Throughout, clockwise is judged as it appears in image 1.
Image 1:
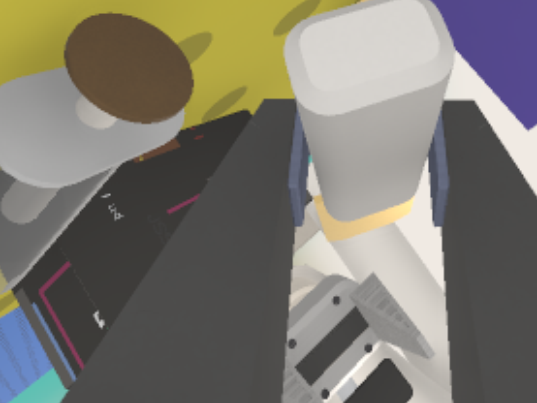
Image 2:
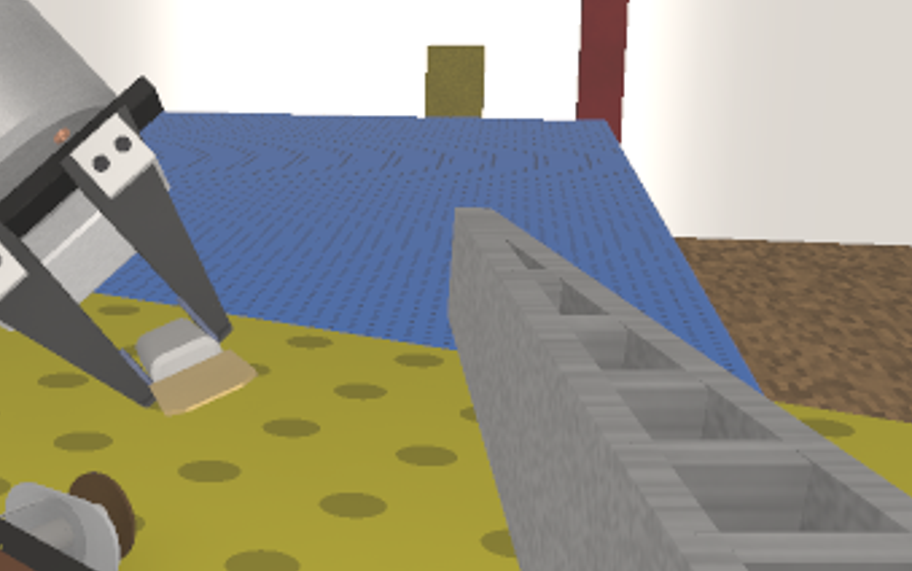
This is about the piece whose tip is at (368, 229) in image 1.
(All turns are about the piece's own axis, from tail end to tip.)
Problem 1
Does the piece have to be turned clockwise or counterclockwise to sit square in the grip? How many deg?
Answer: 18 degrees clockwise

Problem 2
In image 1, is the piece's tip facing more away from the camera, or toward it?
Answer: away

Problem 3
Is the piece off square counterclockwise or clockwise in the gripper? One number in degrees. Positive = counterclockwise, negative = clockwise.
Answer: 18
